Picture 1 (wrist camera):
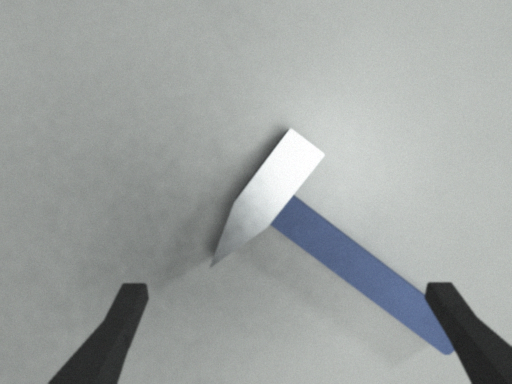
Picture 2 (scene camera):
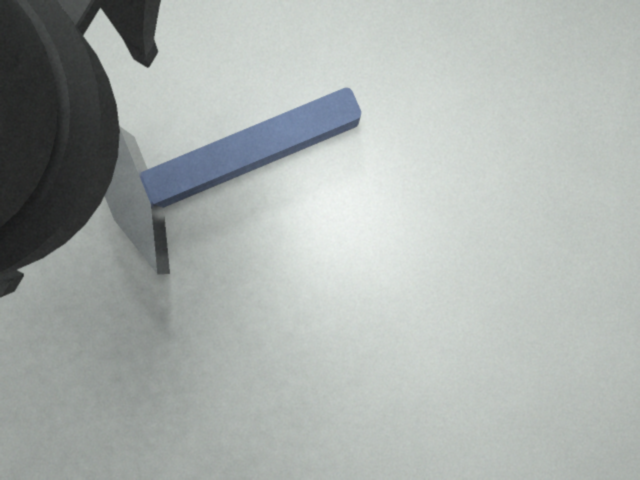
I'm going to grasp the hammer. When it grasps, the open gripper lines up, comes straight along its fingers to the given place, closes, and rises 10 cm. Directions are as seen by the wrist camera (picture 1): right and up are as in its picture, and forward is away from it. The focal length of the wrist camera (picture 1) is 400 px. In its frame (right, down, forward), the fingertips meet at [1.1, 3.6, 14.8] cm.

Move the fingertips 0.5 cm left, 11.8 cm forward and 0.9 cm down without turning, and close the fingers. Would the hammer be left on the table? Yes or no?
Yes

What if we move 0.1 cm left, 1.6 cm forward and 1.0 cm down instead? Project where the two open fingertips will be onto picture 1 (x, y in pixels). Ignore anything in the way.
[156, 306] and [407, 305]
